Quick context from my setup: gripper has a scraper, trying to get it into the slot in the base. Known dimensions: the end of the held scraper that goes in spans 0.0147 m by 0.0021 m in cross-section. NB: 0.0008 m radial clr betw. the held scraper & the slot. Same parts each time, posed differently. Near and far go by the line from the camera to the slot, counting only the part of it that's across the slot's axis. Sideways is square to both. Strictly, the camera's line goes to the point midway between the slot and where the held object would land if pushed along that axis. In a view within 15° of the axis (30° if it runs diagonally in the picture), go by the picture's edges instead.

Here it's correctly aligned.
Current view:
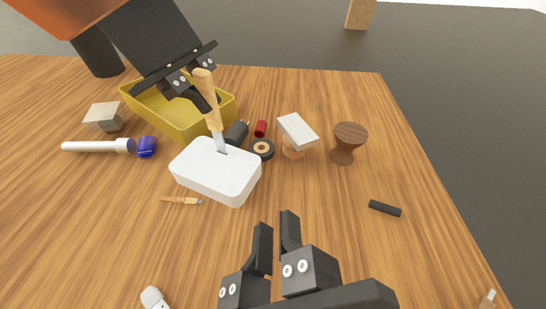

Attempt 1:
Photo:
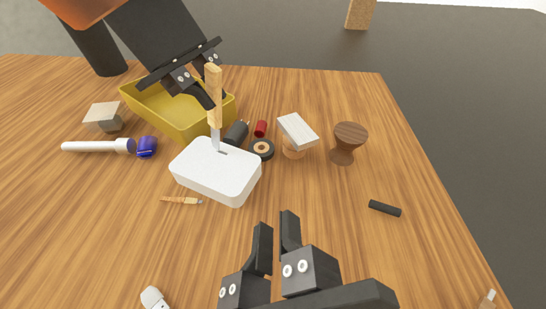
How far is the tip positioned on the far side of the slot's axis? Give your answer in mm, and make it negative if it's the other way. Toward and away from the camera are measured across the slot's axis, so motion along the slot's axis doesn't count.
4.4
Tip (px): [215, 148]
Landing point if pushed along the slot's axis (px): [216, 151]
